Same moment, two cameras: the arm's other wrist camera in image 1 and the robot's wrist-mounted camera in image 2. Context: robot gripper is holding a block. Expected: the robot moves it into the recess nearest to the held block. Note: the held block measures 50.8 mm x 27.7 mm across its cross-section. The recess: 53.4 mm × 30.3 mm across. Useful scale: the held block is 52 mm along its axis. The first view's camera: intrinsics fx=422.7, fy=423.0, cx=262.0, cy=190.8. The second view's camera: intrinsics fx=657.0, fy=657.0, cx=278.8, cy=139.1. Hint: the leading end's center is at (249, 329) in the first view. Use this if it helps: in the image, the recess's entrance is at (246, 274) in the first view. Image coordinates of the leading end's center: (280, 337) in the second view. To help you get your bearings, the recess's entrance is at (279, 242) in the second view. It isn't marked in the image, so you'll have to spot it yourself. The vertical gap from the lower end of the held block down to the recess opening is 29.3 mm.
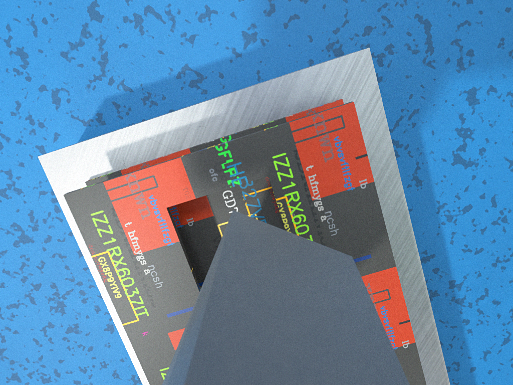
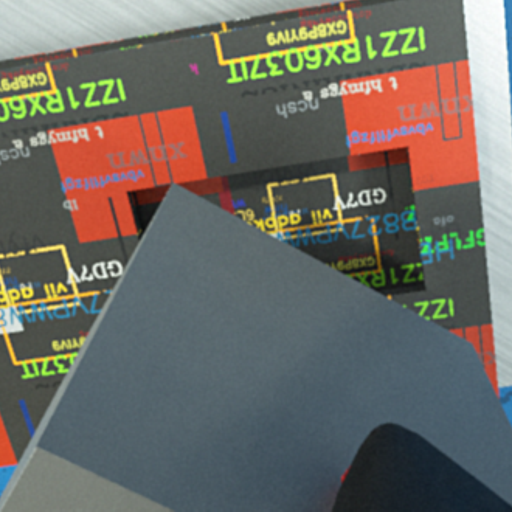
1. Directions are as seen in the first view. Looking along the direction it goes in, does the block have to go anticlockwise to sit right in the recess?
Yes

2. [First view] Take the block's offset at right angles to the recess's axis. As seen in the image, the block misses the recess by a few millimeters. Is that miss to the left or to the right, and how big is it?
To the right, 1 mm

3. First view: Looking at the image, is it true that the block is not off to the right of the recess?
No

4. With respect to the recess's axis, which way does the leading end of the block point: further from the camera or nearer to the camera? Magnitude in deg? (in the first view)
1° nearer

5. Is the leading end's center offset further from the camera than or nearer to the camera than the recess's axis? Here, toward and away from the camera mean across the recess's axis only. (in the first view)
nearer

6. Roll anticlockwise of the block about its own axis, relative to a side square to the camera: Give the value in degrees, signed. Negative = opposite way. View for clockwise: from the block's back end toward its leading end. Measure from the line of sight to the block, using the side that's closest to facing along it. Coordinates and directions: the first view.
-17
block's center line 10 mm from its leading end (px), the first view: (247, 357)
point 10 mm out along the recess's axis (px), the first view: (245, 291)
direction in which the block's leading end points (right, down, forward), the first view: [0.02, -0.27, 0.96]
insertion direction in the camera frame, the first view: [-0.01, -0.25, 0.97]
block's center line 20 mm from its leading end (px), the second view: (277, 428)
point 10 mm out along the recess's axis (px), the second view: (278, 266)
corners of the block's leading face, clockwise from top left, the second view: (173, 182), (472, 342), (374, 474), (89, 332)
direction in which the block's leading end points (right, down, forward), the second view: [0.02, -0.27, 0.96]
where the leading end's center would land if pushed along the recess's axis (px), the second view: (281, 249)
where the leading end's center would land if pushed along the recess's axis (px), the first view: (251, 273)

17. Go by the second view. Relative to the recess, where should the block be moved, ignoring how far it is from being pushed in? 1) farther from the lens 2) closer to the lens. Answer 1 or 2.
2
